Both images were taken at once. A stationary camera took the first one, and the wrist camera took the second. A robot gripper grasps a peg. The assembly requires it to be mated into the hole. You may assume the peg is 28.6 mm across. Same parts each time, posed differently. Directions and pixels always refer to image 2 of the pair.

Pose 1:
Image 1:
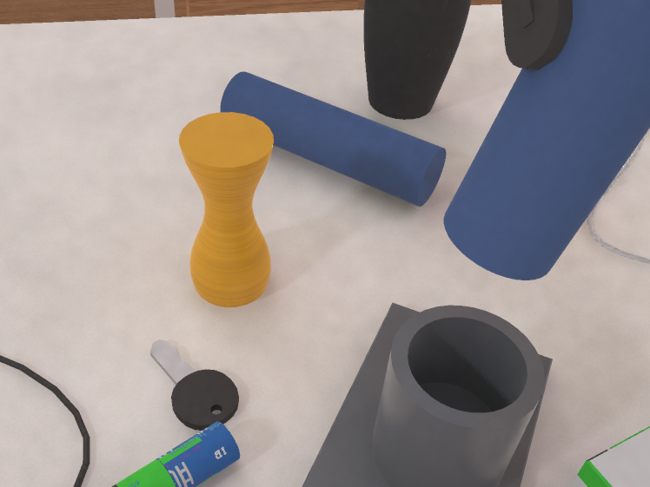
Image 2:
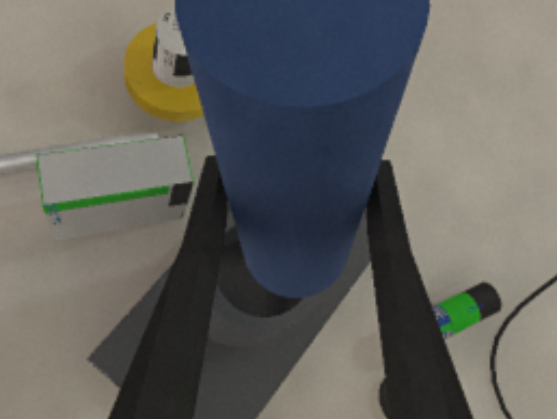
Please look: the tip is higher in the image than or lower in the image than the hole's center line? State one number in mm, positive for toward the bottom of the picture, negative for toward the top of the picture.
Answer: +4.0

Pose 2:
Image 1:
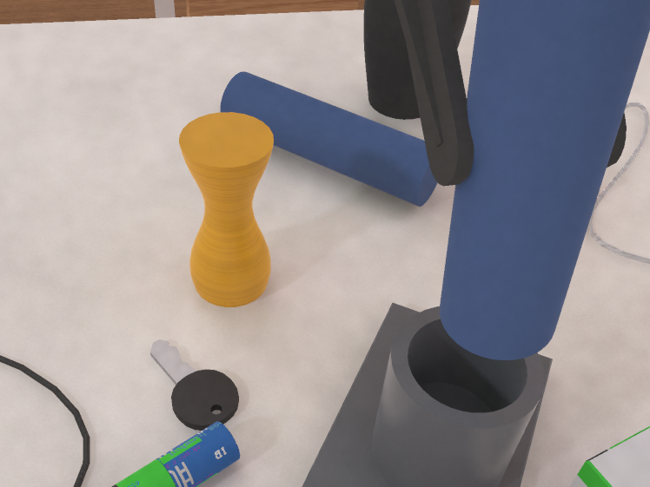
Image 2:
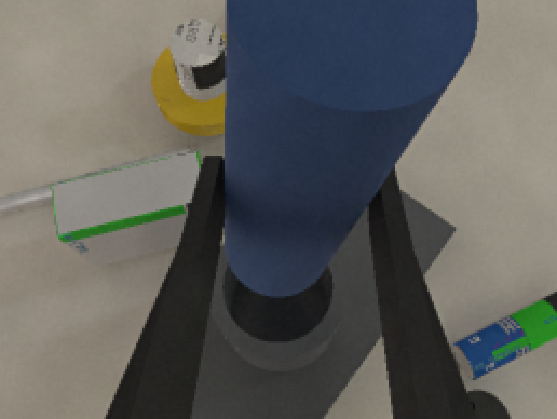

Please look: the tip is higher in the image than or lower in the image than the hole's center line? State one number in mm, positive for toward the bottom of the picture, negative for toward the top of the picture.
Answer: -5.9

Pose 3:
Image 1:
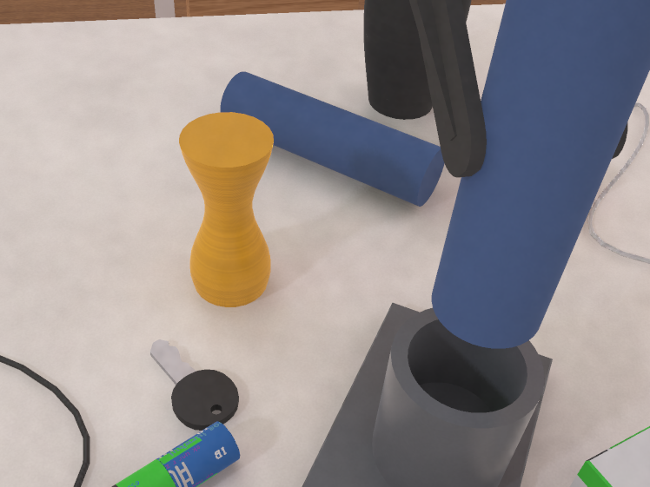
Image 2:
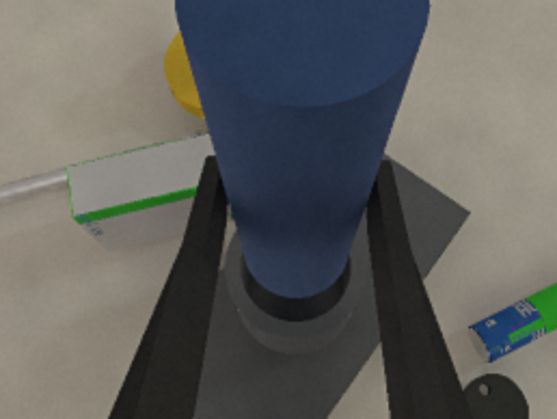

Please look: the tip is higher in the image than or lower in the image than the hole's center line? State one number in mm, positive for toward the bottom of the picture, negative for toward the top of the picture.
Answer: 0.0

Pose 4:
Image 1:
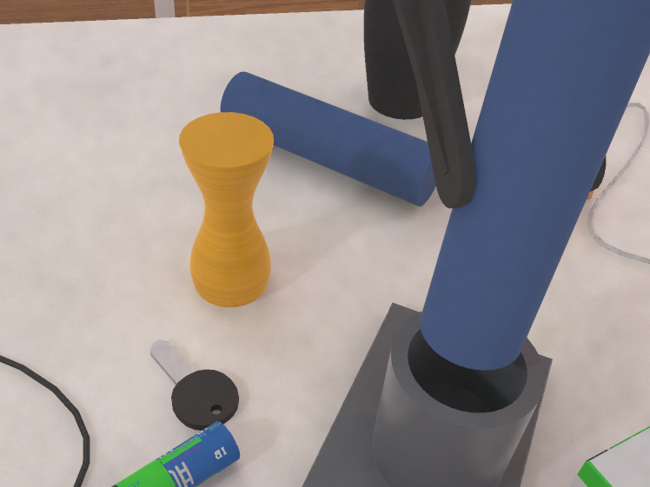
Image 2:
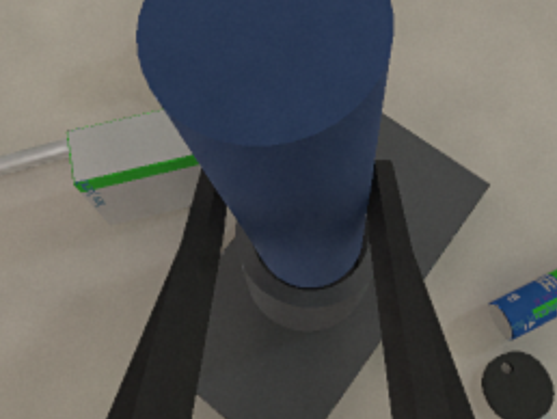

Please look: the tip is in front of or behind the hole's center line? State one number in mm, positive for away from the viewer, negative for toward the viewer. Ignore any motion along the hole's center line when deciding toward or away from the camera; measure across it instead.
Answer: -3.6
